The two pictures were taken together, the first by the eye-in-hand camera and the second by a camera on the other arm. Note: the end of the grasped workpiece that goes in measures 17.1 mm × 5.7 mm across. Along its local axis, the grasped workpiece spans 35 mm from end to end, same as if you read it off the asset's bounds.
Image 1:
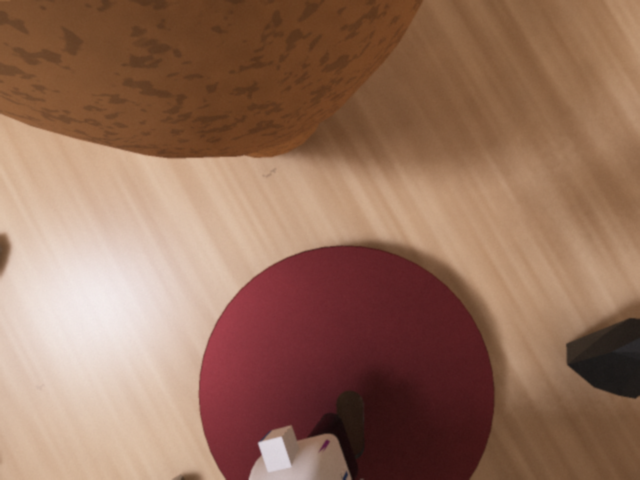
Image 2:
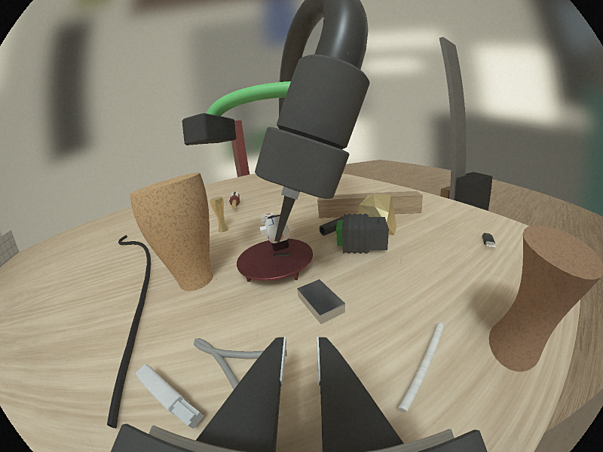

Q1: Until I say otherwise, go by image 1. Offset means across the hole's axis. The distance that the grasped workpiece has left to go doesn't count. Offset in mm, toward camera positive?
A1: -0.8 mm

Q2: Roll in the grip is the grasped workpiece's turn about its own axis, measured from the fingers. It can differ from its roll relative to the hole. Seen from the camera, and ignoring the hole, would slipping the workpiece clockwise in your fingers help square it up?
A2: Yes

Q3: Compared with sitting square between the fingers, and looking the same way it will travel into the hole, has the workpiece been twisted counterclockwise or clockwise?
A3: counterclockwise

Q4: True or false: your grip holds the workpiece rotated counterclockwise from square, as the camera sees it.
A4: True

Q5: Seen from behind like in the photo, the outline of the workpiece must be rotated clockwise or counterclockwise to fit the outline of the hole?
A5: clockwise

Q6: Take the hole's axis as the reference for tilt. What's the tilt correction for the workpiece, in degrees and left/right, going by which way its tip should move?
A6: 17° left

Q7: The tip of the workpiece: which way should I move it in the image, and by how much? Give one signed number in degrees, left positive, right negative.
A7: 17°

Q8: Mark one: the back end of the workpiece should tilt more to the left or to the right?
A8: right

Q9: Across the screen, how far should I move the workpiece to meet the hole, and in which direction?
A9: 3.2 mm to the right

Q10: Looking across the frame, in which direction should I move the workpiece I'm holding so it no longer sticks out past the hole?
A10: To the right.

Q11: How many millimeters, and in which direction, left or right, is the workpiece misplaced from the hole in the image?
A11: 3.2 mm, left
